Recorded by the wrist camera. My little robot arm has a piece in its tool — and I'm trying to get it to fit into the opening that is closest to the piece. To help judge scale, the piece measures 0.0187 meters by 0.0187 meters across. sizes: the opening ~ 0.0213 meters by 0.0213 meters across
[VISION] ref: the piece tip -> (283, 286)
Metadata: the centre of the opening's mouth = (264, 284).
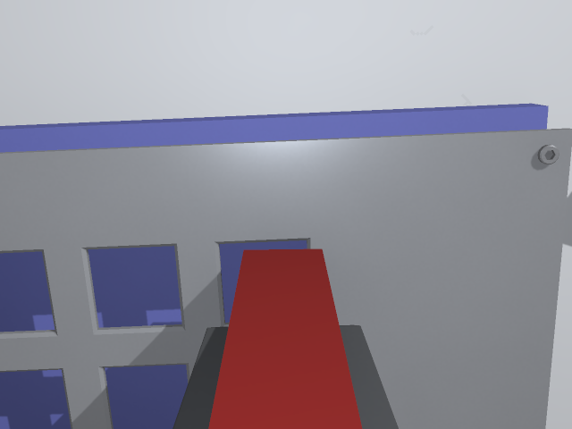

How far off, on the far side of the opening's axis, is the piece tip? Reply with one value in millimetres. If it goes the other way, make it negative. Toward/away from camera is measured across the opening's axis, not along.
-0.4

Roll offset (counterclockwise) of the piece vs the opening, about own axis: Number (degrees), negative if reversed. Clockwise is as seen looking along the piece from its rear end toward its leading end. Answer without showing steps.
-1.8

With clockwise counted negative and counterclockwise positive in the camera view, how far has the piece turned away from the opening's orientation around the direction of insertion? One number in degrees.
-1.8°

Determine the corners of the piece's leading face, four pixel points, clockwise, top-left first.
(243, 249), (322, 248), (321, 320), (245, 321)

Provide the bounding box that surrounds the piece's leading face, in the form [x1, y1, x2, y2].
[243, 248, 322, 321]

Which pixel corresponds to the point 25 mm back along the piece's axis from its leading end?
(284, 334)

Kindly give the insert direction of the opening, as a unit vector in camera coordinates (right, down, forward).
[-0.01, -0.26, 0.96]

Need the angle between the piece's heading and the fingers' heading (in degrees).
24.6

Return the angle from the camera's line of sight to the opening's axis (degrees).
22.4

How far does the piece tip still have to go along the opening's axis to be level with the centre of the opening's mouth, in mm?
1.4 mm

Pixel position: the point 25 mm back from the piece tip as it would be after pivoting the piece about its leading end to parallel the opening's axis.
(284, 334)

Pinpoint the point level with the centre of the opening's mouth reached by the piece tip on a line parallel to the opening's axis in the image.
(283, 283)

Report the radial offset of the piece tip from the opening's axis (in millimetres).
4.5
